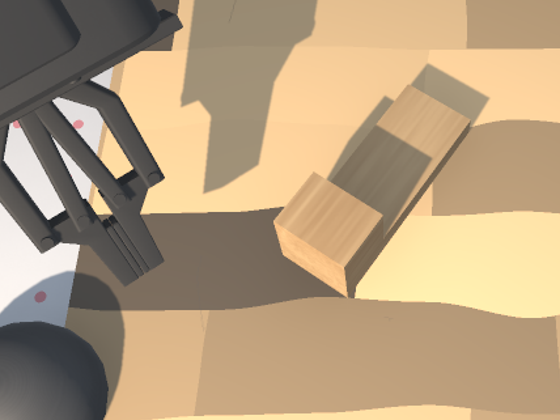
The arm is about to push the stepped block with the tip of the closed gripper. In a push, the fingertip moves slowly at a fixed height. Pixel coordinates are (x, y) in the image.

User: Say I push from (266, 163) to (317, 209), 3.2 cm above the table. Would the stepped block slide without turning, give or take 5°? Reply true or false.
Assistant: false
